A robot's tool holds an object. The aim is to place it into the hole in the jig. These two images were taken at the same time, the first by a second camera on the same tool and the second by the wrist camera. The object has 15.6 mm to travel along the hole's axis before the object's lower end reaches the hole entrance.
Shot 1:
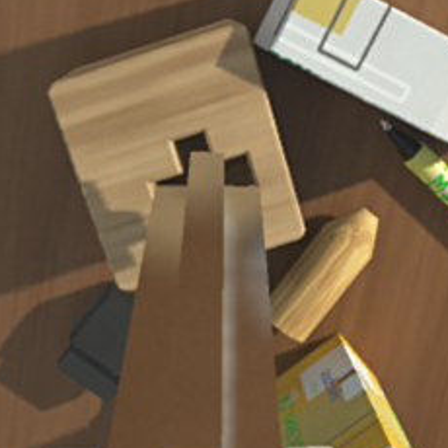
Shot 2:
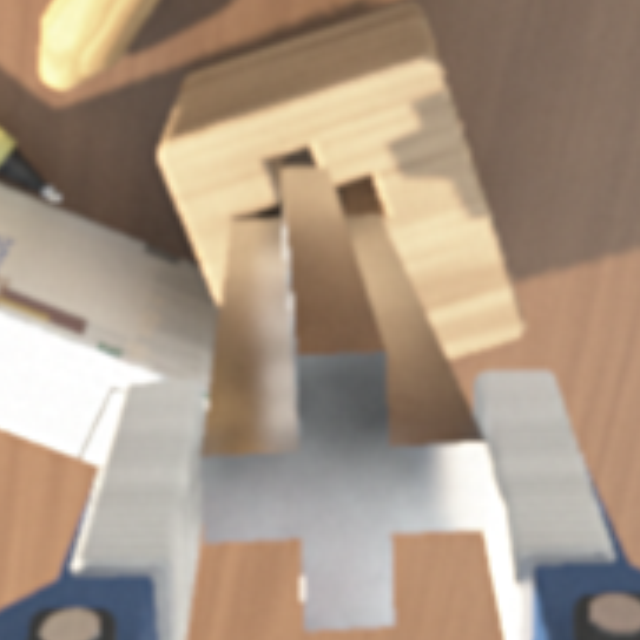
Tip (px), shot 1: [207, 201]
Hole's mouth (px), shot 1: [203, 184]
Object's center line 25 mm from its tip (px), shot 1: [205, 241]
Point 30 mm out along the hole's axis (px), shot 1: [205, 207]
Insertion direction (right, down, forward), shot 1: [-0.02, -0.30, 0.95]
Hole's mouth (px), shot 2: [312, 217]
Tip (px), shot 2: [306, 240]
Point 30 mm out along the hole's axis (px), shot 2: [310, 278]
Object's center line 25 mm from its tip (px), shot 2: [311, 269]
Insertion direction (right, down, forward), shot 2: [-0.02, -0.30, 0.95]
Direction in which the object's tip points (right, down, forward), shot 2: [-0.06, -0.11, 0.99]
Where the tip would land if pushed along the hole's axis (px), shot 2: [307, 210]
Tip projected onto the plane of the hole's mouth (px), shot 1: [205, 189]
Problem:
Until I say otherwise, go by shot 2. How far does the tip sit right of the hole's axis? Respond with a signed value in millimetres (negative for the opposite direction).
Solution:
-0.9
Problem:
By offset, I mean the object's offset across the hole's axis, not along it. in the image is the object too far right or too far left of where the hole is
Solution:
too far left
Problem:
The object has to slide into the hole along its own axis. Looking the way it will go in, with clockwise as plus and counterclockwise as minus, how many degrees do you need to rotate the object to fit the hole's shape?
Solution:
-17.4°
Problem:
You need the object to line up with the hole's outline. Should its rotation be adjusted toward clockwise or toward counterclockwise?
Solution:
It should be adjusted toward counterclockwise.
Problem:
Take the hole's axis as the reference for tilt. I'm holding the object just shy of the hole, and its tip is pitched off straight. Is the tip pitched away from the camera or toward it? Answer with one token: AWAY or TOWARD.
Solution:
AWAY
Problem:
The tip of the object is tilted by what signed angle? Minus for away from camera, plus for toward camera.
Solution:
-11.4°
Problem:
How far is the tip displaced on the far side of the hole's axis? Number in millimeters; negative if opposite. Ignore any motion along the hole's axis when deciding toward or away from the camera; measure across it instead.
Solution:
-1.5
